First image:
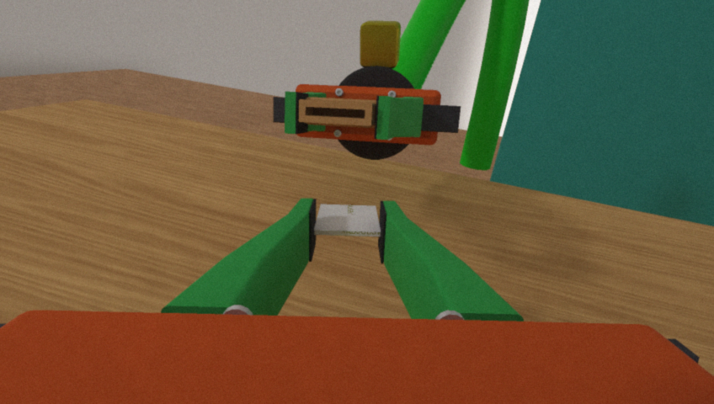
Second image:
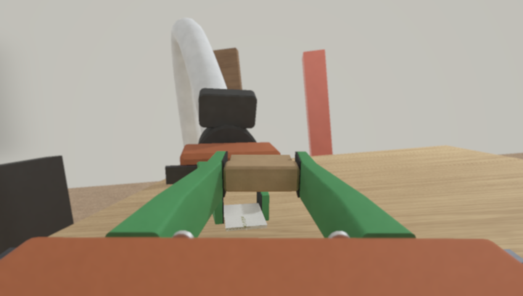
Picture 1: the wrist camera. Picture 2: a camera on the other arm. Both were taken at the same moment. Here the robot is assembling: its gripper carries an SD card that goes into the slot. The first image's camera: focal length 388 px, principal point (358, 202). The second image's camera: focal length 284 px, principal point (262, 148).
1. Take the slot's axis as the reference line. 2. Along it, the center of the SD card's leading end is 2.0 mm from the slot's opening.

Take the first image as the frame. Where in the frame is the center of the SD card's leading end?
(348, 207)

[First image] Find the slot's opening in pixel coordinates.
(334, 112)

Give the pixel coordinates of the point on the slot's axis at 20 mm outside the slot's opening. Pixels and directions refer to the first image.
(324, 112)

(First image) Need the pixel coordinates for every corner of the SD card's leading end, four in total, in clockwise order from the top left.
(320, 203), (375, 205), (375, 210), (320, 208)

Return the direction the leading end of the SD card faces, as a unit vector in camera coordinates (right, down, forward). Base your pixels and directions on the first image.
[-0.02, -0.28, 0.96]

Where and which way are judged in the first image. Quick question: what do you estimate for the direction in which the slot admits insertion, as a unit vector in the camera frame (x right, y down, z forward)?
[0.14, -0.22, 0.96]

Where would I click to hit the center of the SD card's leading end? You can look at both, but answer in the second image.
(246, 228)

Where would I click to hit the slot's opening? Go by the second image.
(260, 163)

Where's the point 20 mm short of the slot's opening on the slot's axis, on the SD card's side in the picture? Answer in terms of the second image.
(260, 152)

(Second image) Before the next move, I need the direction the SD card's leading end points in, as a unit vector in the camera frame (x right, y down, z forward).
[0.18, 0.21, -0.96]

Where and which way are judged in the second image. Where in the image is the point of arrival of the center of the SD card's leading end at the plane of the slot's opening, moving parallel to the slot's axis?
(246, 229)

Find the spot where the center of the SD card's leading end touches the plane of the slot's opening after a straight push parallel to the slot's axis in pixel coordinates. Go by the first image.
(348, 206)

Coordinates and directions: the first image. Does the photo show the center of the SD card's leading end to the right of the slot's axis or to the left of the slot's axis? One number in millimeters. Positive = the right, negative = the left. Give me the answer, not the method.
+5.7

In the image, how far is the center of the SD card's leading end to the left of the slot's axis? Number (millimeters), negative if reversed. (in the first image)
-5.7

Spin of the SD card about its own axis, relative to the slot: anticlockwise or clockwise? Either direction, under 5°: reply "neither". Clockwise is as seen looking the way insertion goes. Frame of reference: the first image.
neither

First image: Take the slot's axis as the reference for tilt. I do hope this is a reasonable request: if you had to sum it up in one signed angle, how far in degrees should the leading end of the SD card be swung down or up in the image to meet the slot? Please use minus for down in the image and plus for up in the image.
-3.3°

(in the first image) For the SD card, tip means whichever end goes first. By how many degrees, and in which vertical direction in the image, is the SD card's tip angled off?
3.3° up

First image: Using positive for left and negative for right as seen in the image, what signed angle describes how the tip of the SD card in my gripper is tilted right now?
8.8°

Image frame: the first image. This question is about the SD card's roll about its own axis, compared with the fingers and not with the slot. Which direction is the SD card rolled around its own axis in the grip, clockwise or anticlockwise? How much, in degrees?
0.0°

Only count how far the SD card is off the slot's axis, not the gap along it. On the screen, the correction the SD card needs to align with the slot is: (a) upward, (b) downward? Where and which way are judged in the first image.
(a) upward
